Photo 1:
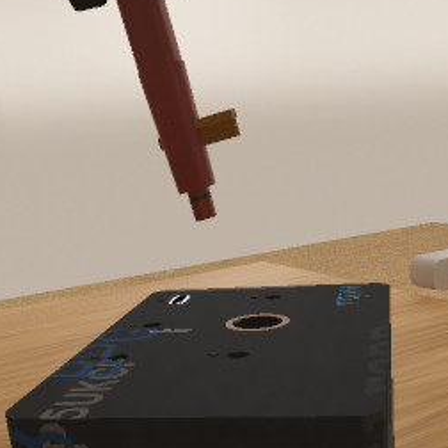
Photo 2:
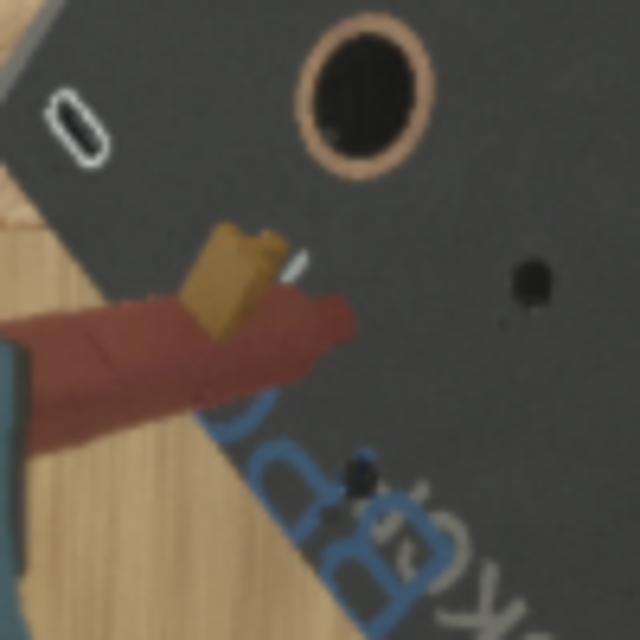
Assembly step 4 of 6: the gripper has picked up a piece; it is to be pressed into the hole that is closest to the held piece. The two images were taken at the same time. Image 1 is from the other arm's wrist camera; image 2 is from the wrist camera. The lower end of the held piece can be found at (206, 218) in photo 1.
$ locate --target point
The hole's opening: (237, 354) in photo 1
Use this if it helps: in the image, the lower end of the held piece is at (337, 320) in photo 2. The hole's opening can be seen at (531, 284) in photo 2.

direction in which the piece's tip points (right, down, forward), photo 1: [0.27, 0.91, 0.32]
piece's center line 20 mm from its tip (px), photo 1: (175, 115)
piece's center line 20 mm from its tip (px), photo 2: (159, 358)

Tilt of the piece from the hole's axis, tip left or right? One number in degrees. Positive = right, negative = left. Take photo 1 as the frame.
11.8
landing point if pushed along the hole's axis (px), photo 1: (219, 356)

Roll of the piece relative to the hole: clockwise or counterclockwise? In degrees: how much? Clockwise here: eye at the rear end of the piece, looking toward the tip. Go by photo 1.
Can't tell exactly from this view: probably between 27.0 degrees clockwise and 7.0 degrees counterclockwise. I'd look again from closer, or from another side.
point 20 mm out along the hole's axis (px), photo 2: (414, 278)
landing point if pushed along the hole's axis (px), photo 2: (514, 323)
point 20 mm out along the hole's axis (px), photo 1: (229, 260)

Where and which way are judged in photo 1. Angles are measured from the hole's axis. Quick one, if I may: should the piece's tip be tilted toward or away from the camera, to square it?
Away

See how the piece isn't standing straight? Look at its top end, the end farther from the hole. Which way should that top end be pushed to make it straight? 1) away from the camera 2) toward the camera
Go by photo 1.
2

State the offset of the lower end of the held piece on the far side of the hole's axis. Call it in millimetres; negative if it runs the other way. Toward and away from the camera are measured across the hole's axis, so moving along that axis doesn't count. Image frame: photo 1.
0

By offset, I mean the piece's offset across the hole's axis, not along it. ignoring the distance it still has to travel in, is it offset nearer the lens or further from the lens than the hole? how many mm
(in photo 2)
further from the lens, 1 mm

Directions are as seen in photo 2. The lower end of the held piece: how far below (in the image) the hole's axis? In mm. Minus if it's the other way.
4

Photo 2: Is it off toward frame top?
No
